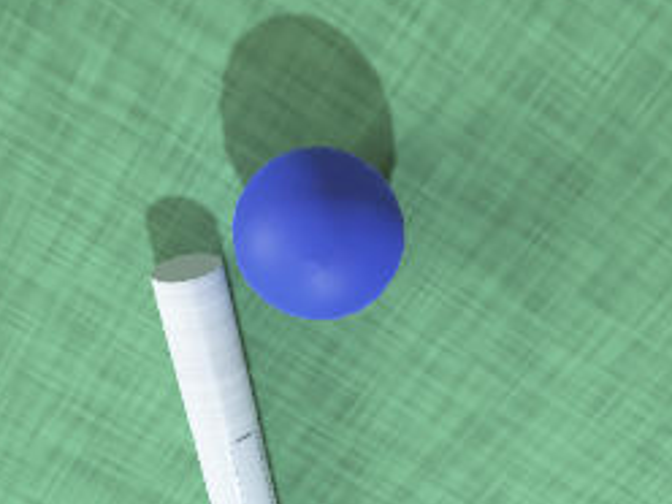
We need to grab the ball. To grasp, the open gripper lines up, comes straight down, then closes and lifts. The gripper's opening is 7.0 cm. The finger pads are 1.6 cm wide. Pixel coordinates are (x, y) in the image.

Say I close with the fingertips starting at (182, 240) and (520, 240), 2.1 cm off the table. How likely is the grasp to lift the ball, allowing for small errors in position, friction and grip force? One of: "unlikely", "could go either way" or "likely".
could go either way
